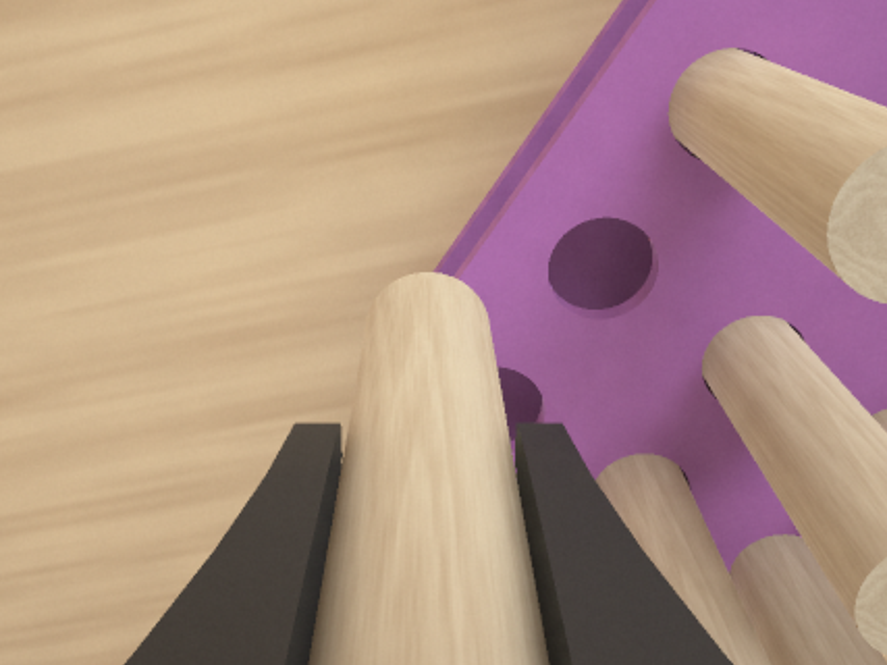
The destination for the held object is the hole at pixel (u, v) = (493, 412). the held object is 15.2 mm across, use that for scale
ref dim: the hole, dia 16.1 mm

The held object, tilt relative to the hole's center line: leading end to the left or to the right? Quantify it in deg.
0°
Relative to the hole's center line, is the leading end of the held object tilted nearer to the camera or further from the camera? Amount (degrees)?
2° further
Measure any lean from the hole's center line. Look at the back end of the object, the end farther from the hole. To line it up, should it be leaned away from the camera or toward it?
Away
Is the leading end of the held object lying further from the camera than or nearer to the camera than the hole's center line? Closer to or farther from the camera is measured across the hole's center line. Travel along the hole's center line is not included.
Nearer
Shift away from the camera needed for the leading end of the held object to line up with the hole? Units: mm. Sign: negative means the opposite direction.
25.4
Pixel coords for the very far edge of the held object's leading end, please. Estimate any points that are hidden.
(432, 386)
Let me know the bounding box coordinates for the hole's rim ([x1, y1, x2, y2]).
[441, 366, 545, 456]
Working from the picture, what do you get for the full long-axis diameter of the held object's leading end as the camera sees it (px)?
124
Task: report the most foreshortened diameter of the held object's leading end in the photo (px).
113
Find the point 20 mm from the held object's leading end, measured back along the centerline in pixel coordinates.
(427, 417)
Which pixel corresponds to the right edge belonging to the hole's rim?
(545, 409)
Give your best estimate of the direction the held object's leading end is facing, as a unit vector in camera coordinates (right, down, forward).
[0.00, -0.27, 0.96]
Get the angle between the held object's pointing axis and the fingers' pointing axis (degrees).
3
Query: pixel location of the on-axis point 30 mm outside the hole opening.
(511, 553)
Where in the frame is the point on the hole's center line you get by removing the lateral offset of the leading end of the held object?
(504, 499)
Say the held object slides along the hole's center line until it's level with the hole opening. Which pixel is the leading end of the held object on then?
(427, 265)
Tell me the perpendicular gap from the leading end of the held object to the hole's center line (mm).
26.6
